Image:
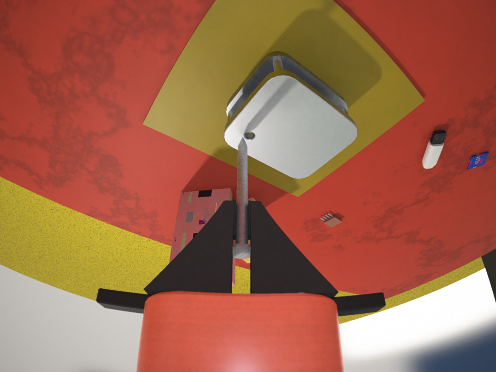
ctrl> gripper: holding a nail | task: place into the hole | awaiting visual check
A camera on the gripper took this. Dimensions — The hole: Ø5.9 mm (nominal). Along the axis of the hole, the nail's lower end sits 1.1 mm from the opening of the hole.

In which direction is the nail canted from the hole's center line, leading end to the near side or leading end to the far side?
Far side
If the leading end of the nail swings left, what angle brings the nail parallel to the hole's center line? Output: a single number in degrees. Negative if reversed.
0
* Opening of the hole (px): (249, 136)
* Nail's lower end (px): (242, 137)
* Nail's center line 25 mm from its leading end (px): (242, 168)
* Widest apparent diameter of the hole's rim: 10 px
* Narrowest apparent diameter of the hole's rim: 8 px
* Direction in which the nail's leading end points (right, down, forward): [-0.01, -0.75, 0.66]
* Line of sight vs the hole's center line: 40 deg
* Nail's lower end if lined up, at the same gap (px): (249, 137)
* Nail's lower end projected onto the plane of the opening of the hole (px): (242, 136)
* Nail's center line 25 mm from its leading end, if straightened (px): (242, 169)
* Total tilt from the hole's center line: 2 deg
